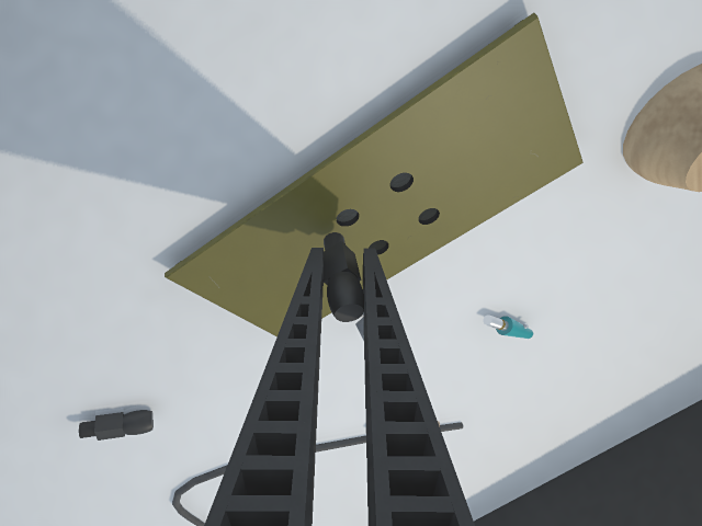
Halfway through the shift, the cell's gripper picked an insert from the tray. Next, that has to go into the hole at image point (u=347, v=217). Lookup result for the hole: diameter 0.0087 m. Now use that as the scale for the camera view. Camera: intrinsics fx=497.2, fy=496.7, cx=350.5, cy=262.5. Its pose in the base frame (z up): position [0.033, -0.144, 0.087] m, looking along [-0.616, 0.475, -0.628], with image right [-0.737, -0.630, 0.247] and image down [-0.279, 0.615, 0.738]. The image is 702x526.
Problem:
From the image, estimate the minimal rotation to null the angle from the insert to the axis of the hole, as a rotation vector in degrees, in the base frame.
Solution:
[2, -5, 0]
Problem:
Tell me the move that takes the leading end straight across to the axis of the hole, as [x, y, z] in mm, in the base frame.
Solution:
[-1.6, -8.1, 0.0]
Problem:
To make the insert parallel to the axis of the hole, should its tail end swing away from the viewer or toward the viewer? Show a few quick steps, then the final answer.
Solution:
Leading end at [333, 239]
30 mm back along its center line: [347, 304]
If it were straight, that would be at [354, 304]
The difference has a component of 2.4 px toward the viewer
At about 1.74 px/mm, that's 2.4 / 1.74 = 1.4 mm
Its tail end leans asin(1.4 / 30) = 3° that way, so its leading end points away from the viewer
So: Away
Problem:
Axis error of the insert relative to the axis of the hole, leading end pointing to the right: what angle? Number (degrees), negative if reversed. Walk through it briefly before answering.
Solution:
Leading end at [333, 239]
30 mm back along its center line: [347, 304]
If it were straight, that would be at [354, 304]
The difference has a component of 6.4 px to the left
At about 3.06 px/mm, that's 6.4 / 3.06 = 2.1 mm
Its tail end leans asin(2.1 / 30) = 4° that way, so its leading end points to the right
So: 4
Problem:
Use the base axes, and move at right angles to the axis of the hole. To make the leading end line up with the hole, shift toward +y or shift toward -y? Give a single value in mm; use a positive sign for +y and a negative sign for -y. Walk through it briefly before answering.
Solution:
Move to the right ≈ 7.4 mm, along [-0.61, -0.79, 0.00]
Move away from the viewer ≈ -3.7 mm, along [-0.79, 0.61, 0.00]
y: 7.4 × -0.79 + -3.7 × 0.61 = -8.1 mm
So: -8.1
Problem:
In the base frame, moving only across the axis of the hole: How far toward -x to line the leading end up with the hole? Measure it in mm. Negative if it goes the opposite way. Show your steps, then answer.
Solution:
Move to the right ≈ 7.4 mm, along [-0.61, -0.79, 0.00]
Move away from the viewer ≈ -3.7 mm, along [-0.79, 0.61, 0.00]
x: 7.4 × -0.61 + -3.7 × -0.79 = -1.6 mm
So: 1.6
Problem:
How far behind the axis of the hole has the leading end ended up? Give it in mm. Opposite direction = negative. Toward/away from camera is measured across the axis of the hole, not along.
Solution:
3.7
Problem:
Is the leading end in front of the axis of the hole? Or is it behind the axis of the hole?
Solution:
Behind
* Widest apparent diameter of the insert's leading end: 21 px
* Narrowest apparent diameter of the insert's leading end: 15 px
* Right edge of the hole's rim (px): [358, 214]
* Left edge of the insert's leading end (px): [323, 242]
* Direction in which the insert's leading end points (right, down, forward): [-0.17, -0.73, 0.66]
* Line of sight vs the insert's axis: 46 degrees
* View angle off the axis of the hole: 46 degrees
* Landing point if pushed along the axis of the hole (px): [330, 230]
